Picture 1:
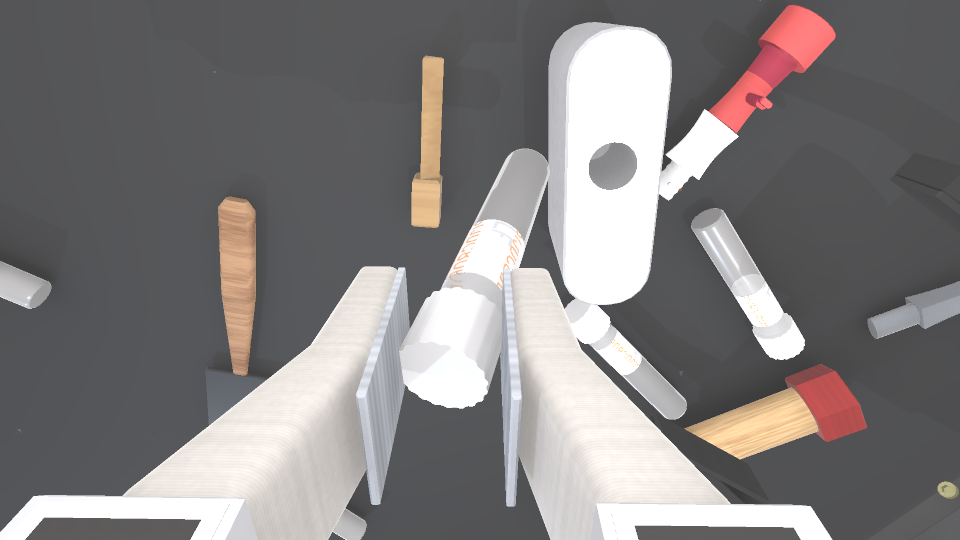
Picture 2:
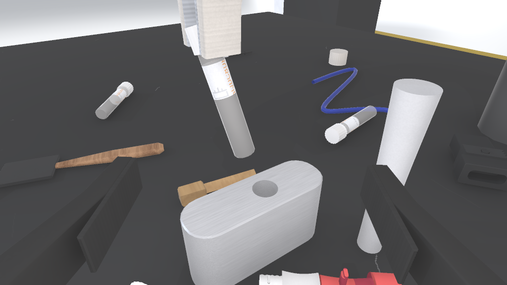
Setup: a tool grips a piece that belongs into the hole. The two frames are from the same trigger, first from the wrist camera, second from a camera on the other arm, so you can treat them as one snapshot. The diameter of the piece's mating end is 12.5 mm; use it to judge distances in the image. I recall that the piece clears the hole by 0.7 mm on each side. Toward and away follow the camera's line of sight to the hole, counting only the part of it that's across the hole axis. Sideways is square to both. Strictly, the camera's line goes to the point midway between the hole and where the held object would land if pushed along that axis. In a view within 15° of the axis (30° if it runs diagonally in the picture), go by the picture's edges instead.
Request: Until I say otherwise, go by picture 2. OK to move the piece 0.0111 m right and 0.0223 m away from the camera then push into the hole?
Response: Not yet. That move goes the wrong way. Tilt the piece's rear end 16.5° right and 7.4° towards the camera, pivoting on its tip. Shift the piece 0.0111 m right and 0.0223 m towards the camera. Then guide it straight in.
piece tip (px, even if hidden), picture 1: (527, 168)
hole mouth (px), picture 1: (612, 166)
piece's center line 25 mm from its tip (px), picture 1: (506, 217)
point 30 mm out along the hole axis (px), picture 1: (642, 203)
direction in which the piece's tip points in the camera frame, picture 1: [0.26, -0.60, 0.75]
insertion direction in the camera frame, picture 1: [0.01, -0.46, 0.89]
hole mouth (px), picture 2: (265, 188)
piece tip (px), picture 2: (245, 153)
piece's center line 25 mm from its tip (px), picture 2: (231, 114)
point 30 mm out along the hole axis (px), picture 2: (266, 140)
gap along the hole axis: 0.0076 m
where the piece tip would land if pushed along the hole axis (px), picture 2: (245, 163)
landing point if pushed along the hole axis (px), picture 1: (525, 161)
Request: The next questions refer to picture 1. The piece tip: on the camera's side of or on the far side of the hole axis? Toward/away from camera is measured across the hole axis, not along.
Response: camera's side
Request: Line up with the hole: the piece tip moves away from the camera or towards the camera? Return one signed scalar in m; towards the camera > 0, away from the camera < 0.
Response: -0.0142
